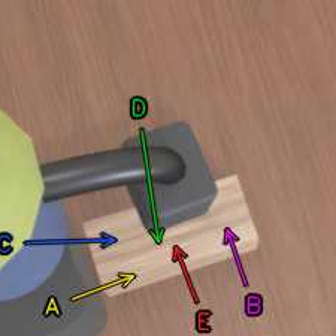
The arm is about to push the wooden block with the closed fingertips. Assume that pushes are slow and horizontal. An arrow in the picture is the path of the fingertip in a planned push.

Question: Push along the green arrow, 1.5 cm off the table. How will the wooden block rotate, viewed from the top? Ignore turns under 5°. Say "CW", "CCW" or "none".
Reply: CCW
